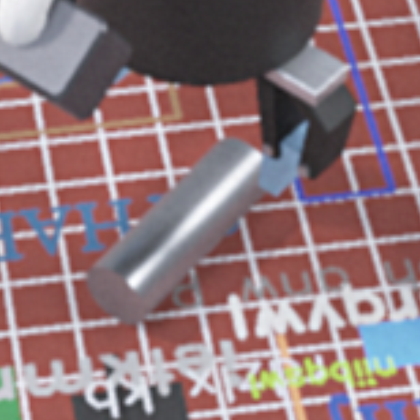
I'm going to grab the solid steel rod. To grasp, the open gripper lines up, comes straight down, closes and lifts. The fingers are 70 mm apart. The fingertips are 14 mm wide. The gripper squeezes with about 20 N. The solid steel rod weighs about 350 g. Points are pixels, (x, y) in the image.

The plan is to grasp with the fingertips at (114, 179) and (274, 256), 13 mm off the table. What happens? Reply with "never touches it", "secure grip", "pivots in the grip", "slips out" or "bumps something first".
secure grip
